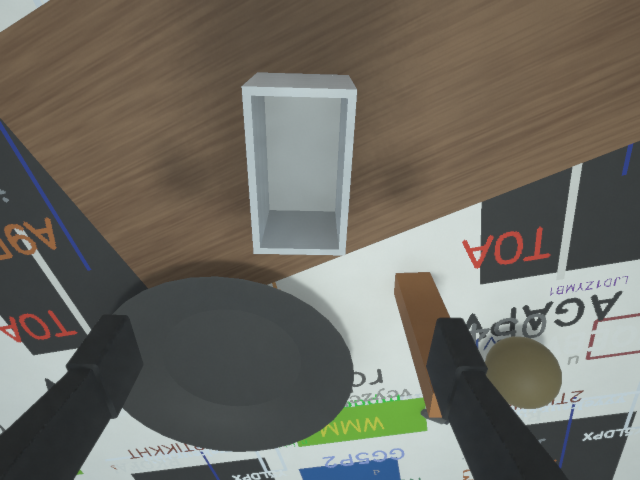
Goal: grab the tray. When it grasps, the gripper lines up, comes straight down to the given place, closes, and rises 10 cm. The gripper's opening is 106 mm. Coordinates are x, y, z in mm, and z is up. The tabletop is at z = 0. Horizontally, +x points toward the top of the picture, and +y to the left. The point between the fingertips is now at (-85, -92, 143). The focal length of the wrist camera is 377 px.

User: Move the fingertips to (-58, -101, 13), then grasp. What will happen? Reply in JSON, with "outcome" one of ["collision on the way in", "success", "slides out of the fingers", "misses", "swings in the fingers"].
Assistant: {"outcome": "success"}
